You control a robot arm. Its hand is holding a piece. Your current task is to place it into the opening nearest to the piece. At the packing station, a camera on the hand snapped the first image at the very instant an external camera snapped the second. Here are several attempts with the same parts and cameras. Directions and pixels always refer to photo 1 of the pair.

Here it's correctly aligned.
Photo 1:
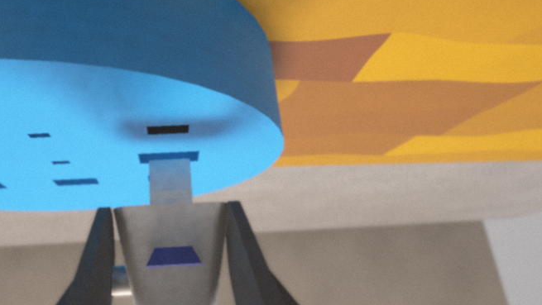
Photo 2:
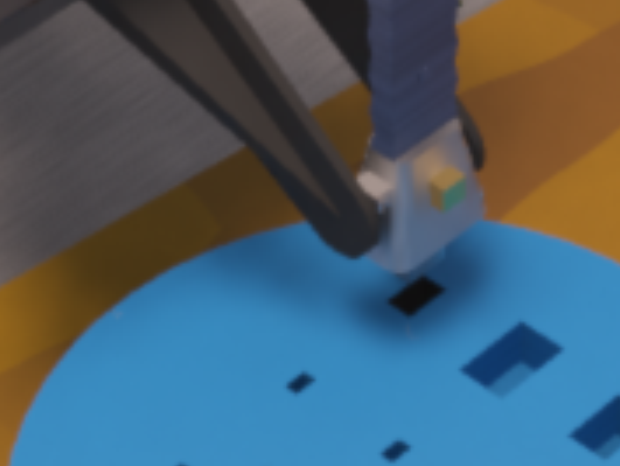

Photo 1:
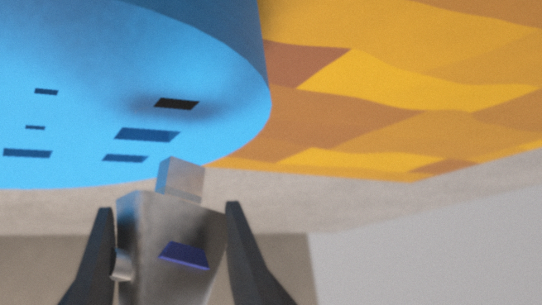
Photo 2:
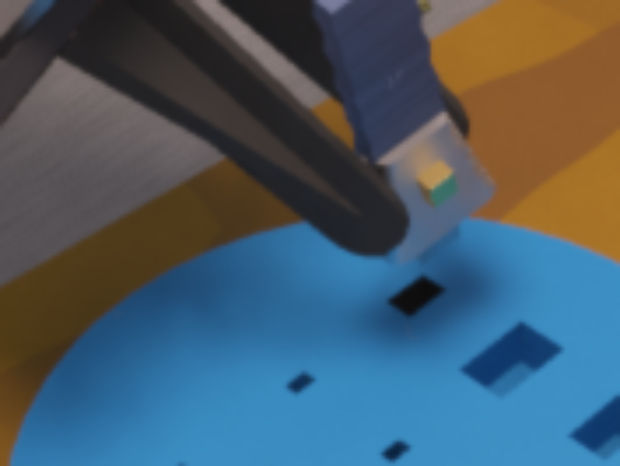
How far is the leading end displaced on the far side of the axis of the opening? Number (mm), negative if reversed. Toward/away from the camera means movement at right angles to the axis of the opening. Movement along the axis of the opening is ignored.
+2.8
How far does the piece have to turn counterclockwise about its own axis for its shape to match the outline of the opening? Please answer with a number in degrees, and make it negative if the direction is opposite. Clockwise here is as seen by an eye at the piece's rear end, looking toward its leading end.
+8
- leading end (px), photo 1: [182, 164]
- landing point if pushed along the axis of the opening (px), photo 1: [179, 108]

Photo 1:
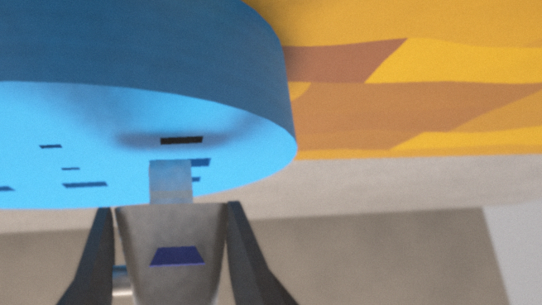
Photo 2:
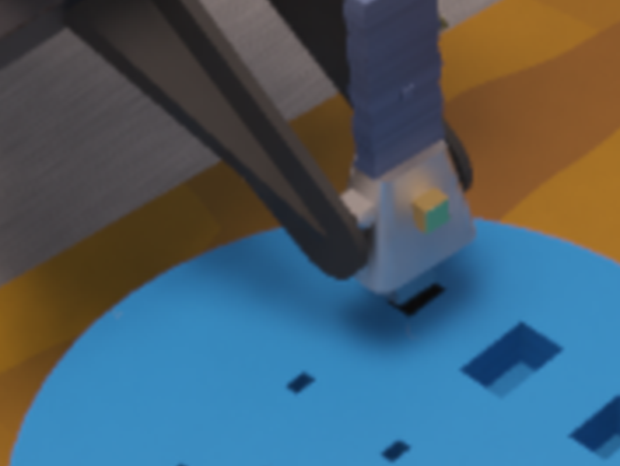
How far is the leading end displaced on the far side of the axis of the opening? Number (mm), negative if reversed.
+0.5
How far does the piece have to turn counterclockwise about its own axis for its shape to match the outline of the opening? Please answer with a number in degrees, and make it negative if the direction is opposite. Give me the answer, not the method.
+5
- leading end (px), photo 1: [169, 162]
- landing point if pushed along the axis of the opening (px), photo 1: [168, 141]
